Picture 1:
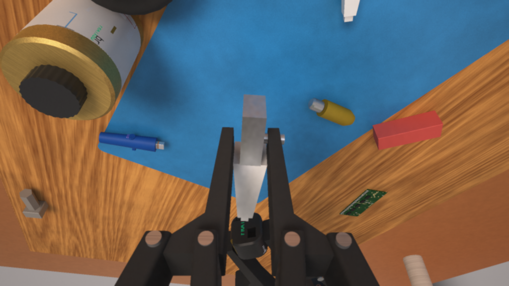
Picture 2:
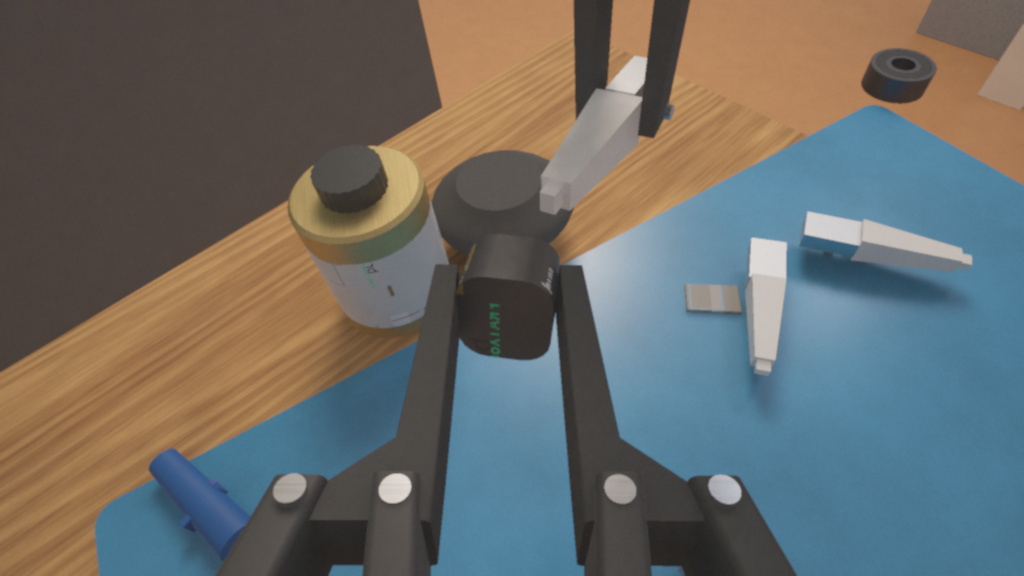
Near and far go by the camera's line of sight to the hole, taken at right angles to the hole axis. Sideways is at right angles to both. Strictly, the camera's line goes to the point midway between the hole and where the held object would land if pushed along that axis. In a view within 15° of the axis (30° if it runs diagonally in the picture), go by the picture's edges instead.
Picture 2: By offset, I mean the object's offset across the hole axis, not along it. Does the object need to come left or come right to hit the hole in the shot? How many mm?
Left, 0.8 mm
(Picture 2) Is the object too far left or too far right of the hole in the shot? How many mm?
Right, 0.8 mm
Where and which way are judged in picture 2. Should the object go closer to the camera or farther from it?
Farther
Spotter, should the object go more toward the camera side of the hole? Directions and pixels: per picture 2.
No
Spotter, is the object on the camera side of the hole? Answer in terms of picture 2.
Yes
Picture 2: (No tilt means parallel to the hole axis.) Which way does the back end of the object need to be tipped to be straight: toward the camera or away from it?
The back end needs to be tipped away from the camera.
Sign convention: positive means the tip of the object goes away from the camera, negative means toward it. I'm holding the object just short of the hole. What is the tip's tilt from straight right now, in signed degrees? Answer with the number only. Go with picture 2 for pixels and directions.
6
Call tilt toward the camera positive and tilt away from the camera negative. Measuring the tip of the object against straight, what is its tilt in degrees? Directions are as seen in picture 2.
-6°
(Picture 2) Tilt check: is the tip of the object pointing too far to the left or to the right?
left
